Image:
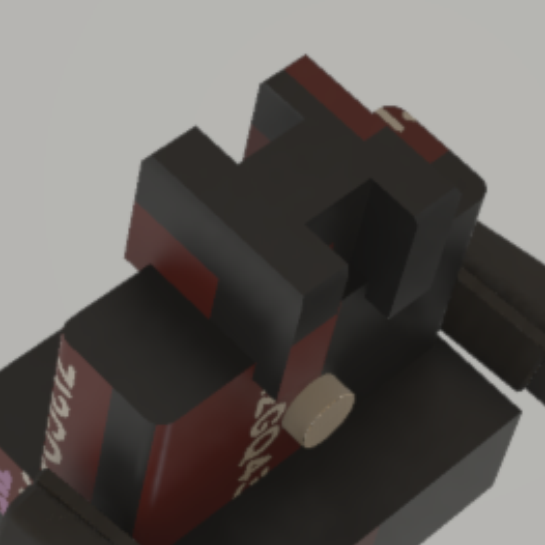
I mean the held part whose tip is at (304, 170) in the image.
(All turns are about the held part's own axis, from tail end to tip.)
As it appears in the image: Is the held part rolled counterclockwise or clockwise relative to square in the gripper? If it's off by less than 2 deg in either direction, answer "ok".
clockwise
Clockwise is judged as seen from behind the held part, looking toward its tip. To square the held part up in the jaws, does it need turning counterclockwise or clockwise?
clockwise
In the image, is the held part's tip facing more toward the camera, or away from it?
toward
